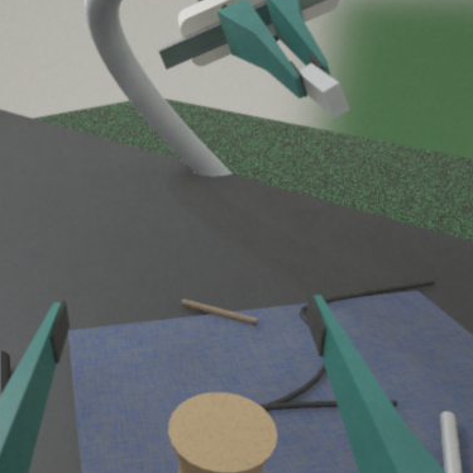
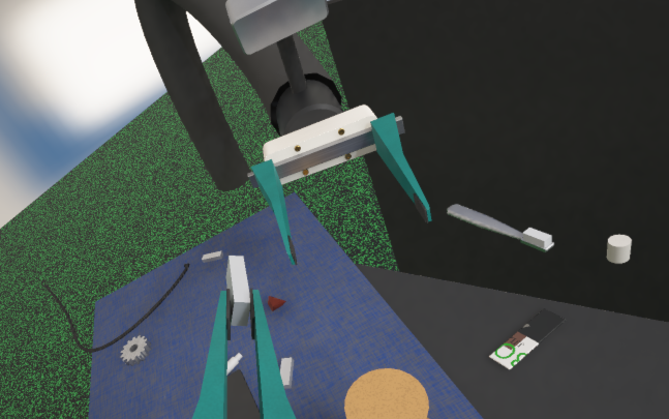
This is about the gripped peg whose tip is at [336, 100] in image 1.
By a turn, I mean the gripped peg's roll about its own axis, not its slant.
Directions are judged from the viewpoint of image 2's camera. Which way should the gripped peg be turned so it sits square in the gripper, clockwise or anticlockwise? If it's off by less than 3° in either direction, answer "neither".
Anticlockwise
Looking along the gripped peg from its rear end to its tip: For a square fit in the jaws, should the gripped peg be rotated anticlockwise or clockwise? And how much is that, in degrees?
Anticlockwise, 8.3°
